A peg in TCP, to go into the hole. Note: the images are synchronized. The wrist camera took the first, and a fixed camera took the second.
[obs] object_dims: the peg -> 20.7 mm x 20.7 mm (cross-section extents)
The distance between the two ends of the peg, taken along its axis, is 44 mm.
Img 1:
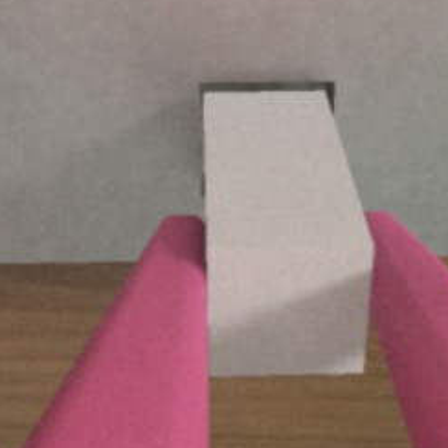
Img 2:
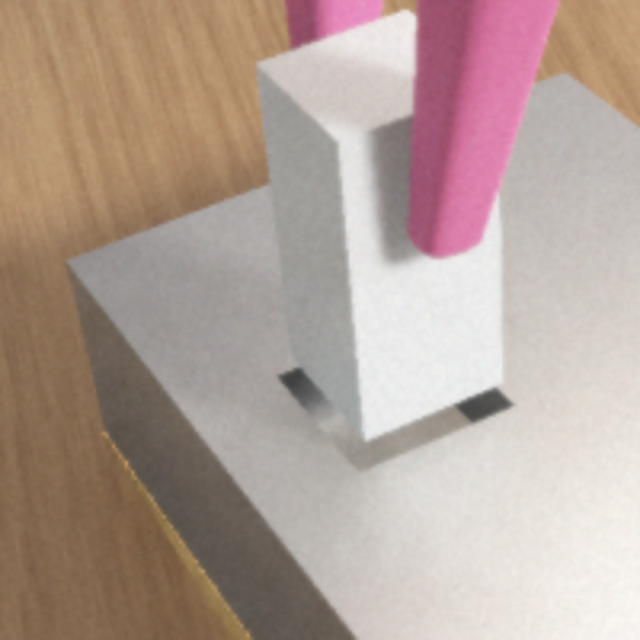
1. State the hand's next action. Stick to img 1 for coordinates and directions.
It's lined up and straight, so push it straight in.
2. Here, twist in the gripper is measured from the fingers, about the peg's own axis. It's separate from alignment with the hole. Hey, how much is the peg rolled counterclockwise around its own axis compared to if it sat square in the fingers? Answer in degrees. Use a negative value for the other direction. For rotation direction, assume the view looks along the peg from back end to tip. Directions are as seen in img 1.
0
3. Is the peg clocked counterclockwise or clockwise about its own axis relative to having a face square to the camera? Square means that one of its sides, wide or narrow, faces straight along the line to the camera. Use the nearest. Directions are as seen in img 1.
Clockwise
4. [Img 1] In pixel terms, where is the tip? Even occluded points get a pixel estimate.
[263, 144]
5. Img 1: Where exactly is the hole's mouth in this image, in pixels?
[266, 141]
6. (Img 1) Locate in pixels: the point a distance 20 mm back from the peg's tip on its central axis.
[272, 208]
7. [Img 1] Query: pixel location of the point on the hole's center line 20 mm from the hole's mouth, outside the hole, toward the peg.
[275, 203]
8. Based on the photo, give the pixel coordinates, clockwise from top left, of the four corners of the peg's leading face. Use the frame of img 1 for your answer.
[203, 92], [324, 90], [319, 193], [204, 195]
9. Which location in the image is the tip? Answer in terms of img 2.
[394, 369]
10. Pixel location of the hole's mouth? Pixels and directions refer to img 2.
[393, 390]
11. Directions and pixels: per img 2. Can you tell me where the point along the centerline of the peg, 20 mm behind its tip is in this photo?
[386, 245]
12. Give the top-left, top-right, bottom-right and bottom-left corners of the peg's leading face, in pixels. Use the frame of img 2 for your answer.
[291, 356], [422, 303], [502, 383], [364, 441]
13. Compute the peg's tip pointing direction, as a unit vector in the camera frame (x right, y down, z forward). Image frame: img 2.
[0.10, 0.68, 0.72]
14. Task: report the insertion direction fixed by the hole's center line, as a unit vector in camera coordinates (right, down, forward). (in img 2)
[0.10, 0.69, 0.72]
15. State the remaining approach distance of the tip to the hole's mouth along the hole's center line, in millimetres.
3 mm
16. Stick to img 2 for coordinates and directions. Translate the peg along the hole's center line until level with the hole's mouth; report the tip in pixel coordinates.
[396, 385]
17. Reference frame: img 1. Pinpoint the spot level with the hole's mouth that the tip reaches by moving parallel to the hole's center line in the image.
[262, 137]
